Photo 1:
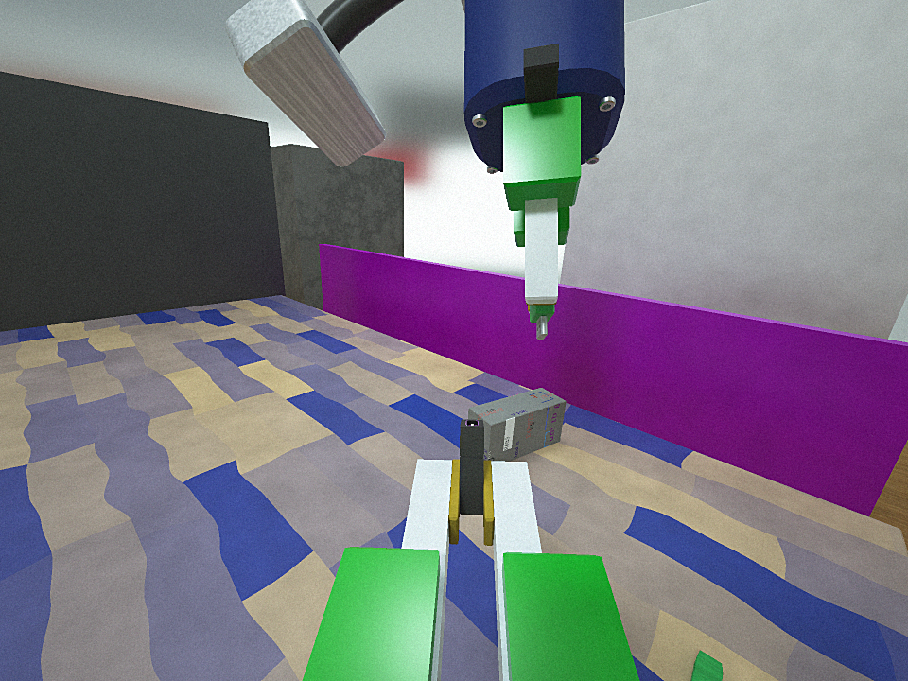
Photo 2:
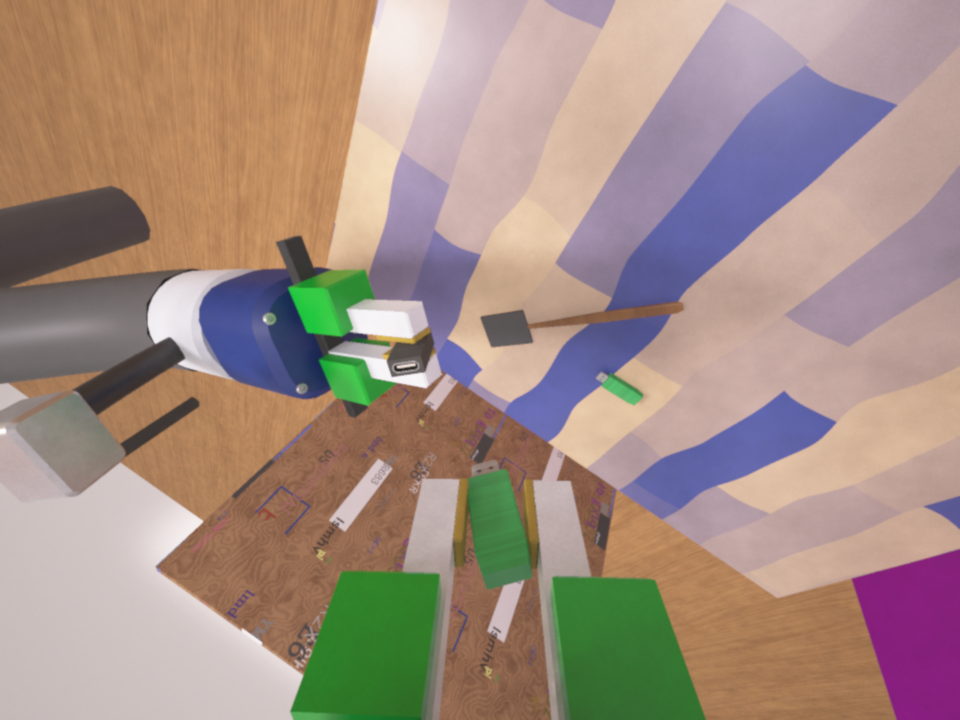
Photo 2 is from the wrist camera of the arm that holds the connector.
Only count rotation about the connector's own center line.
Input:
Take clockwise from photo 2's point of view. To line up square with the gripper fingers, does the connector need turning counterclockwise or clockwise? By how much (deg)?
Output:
clockwise, 11°

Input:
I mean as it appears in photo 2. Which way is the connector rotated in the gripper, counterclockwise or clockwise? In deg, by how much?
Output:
counterclockwise, 11°

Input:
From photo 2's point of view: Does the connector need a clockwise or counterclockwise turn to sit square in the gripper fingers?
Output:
clockwise

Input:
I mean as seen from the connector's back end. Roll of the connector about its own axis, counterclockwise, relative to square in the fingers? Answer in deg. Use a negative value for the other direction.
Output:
11
